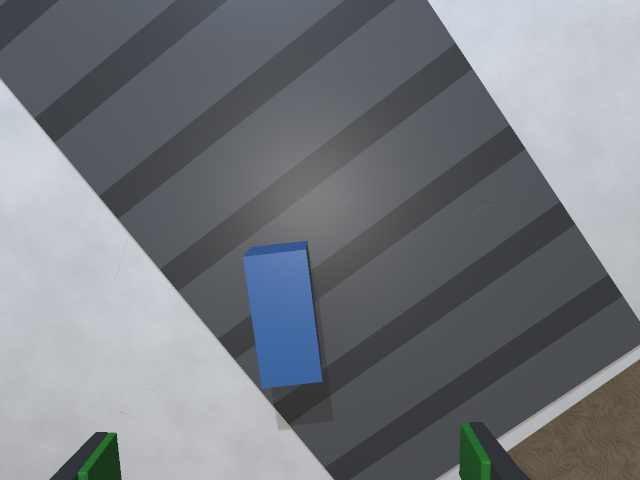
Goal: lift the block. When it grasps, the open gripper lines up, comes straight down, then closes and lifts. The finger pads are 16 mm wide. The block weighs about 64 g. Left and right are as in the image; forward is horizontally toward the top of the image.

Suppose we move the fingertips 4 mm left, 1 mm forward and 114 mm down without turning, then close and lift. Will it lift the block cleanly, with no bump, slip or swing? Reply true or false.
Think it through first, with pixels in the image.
Open fingertips: [203, 319] and [385, 314]
Their height above the table: 33 mm
Way in: clear.
Between the pads: nothing. They close 5 mm short of it.
Answer: false

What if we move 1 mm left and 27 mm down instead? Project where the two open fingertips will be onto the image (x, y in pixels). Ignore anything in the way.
[150, 406] and [432, 398]

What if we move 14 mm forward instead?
[116, 412] and [461, 402]

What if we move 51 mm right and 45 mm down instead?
[304, 381] and [556, 374]

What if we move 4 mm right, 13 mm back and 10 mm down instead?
[149, 474] and [460, 466]
